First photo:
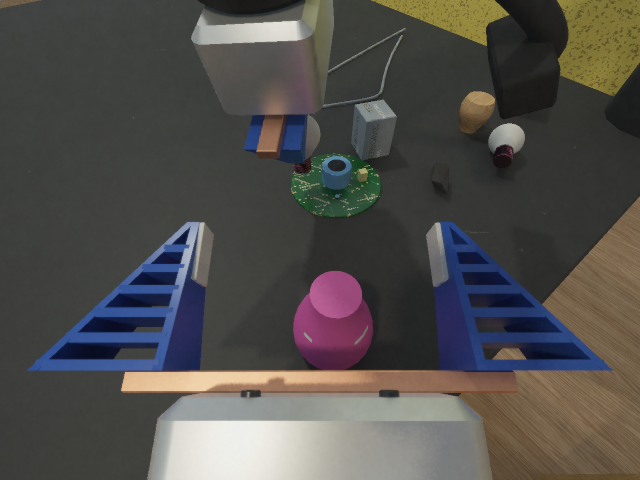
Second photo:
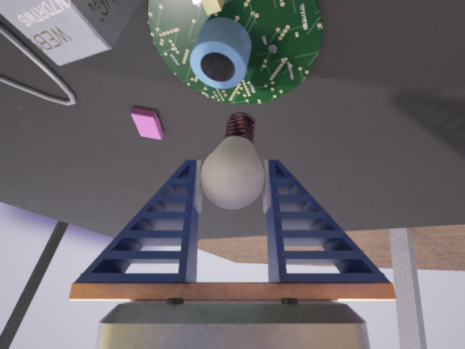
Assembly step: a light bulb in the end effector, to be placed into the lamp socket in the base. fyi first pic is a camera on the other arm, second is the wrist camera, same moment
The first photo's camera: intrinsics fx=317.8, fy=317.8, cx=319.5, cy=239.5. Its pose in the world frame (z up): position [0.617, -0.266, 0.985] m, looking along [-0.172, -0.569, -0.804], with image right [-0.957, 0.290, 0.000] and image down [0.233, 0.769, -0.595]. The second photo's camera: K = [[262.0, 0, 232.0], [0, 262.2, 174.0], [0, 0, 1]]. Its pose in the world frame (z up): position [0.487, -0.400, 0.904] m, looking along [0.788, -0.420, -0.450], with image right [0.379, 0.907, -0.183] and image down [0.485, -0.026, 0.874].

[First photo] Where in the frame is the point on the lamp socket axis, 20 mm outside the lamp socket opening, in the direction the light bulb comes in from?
[338, 143]
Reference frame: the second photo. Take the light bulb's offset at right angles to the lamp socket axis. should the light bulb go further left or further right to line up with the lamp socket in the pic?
further left
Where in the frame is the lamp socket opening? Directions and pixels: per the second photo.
[217, 67]
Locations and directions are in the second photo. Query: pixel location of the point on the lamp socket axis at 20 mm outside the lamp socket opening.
[206, 105]
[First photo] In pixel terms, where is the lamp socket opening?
[336, 165]
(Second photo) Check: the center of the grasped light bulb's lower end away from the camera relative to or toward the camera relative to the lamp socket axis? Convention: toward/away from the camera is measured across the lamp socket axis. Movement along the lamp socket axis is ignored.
Away
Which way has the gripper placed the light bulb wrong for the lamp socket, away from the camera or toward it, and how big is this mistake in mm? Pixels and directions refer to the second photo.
Away from the camera, 23.0 mm.
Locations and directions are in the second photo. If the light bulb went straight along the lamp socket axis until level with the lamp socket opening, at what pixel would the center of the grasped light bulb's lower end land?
[243, 113]
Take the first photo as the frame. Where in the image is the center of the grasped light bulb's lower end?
[302, 168]
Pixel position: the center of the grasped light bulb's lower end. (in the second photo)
[241, 121]
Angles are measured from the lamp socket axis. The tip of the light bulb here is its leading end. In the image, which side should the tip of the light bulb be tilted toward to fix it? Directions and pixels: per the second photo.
Right
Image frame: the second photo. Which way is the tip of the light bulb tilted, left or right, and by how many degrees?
Left, 2 degrees
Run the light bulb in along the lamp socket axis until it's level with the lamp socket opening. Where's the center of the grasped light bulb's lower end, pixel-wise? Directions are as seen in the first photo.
[302, 173]
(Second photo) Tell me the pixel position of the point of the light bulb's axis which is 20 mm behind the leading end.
[235, 156]
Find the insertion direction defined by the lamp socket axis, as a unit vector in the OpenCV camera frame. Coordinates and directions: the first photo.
[0.00, 0.59, 0.80]
